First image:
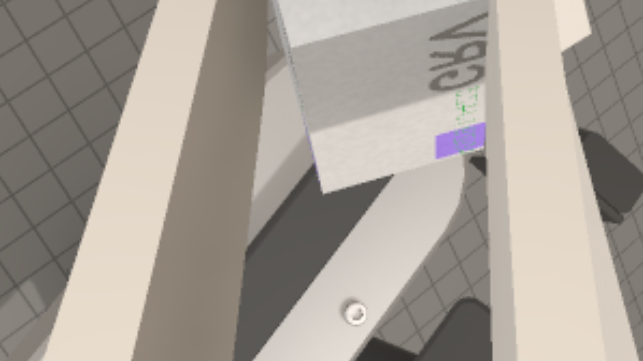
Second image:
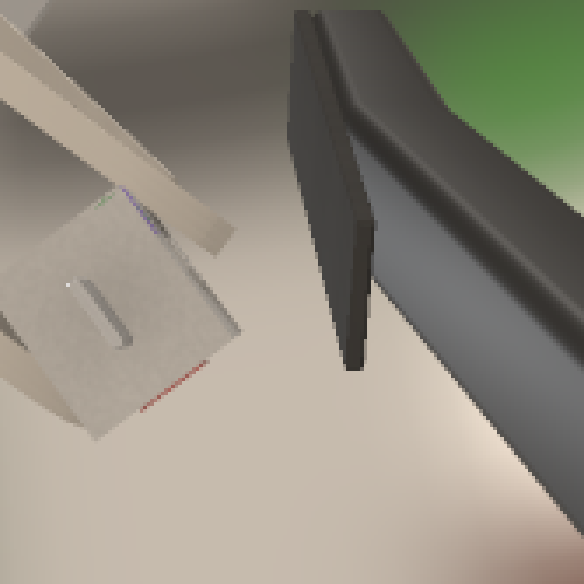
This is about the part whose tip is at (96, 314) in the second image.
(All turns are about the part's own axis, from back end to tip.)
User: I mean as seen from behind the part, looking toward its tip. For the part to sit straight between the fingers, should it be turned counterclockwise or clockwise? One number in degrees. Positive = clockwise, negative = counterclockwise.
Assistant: 17
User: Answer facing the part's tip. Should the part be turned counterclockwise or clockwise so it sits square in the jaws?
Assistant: counterclockwise
